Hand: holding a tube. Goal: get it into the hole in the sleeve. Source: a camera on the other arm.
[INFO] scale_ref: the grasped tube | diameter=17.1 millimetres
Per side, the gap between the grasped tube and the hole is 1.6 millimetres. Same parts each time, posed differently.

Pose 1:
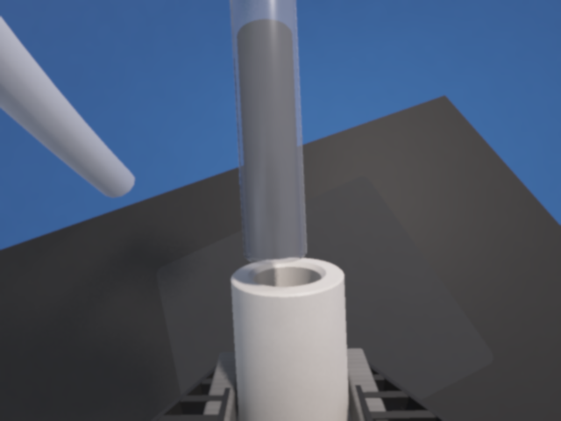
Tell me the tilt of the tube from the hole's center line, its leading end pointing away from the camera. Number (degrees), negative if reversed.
0
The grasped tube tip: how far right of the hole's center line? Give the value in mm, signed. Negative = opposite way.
-3
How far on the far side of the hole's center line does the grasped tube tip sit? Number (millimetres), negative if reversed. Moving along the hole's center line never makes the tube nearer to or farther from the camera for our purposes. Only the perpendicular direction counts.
-6
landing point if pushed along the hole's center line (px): (276,279)

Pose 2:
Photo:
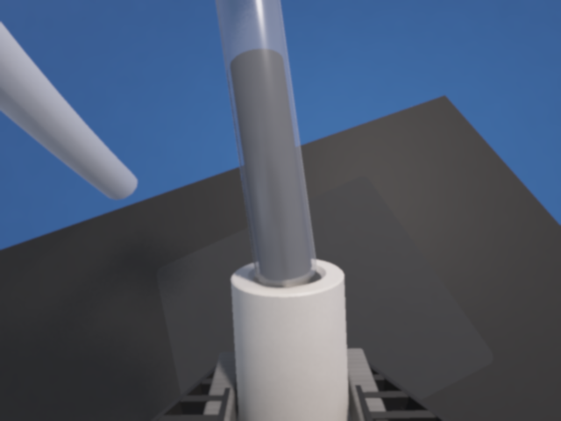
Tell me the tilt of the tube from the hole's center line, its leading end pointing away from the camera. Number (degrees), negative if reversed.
-1
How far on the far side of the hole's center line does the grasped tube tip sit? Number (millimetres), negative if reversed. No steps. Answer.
-5
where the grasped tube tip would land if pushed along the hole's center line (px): (287,278)

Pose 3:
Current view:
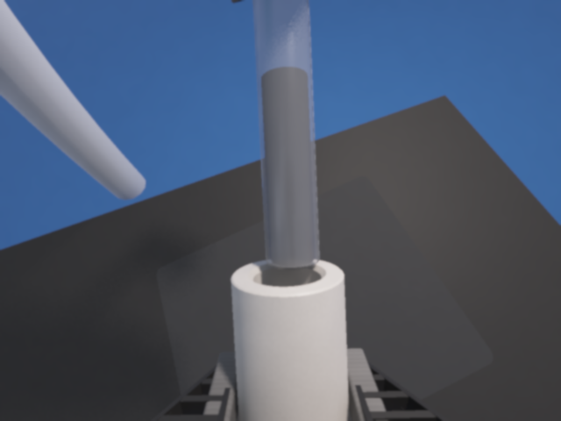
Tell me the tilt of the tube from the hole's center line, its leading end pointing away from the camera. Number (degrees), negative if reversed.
0
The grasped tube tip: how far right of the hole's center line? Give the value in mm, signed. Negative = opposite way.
2
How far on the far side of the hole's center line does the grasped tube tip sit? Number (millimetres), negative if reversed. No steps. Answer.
6
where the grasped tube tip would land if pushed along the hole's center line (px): (292,266)
